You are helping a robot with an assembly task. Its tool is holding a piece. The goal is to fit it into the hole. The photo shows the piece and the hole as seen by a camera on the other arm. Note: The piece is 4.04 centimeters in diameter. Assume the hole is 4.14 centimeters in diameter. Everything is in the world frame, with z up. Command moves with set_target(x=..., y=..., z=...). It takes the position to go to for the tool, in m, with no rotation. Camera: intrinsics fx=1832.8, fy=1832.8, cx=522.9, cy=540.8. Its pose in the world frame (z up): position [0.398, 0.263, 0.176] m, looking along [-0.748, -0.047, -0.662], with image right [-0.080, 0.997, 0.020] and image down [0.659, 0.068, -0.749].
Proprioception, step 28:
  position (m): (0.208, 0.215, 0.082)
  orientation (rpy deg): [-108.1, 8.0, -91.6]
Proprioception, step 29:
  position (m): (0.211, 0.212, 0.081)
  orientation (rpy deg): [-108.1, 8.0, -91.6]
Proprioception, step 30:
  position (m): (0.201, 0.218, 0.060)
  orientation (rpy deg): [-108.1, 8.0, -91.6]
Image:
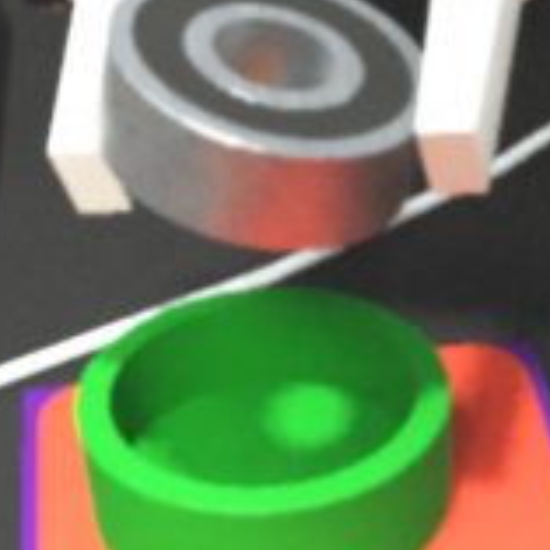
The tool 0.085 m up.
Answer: set_target(x=0.201, y=0.218, z=0.145)
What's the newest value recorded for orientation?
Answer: [-108.1, 8.0, -91.6]
